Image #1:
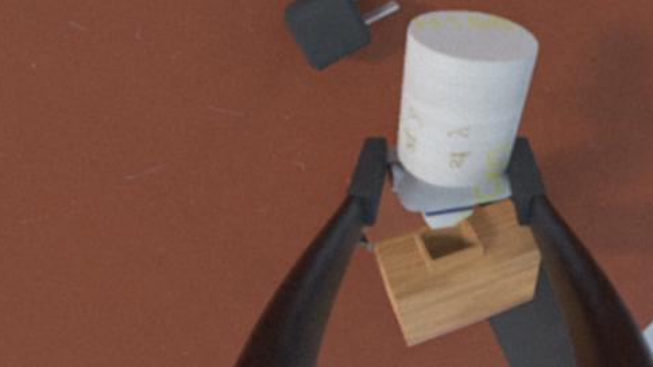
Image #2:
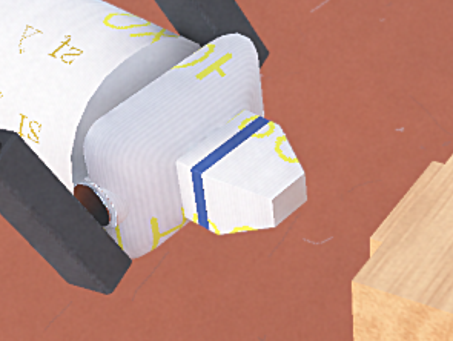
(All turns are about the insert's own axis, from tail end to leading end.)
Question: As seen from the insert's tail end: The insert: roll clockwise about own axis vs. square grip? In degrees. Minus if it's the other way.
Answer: -19
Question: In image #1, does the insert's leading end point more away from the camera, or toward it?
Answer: Away
